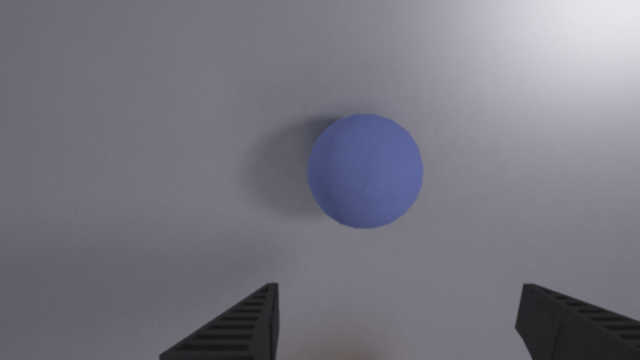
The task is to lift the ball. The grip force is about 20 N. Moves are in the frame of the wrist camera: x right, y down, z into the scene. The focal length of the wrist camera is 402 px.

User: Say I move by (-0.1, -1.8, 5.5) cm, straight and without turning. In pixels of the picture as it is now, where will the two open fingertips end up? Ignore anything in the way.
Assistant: (289, 229) and (458, 229)

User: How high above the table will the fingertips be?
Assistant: 3.7 cm

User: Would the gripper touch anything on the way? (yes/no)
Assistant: no
